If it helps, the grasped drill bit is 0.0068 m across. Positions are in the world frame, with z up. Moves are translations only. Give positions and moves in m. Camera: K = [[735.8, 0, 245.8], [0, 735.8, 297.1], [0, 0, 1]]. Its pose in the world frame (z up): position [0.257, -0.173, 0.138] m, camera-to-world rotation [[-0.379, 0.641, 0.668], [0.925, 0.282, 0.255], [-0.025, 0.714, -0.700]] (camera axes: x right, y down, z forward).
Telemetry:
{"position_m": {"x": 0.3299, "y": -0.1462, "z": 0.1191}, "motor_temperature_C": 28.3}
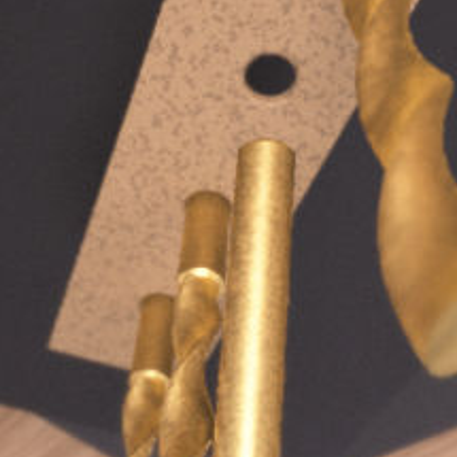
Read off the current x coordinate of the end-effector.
0.3299
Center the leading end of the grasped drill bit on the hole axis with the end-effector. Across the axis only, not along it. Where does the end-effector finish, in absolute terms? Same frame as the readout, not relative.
{"x": 0.3304, "y": -0.1456, "z": 0.1191}
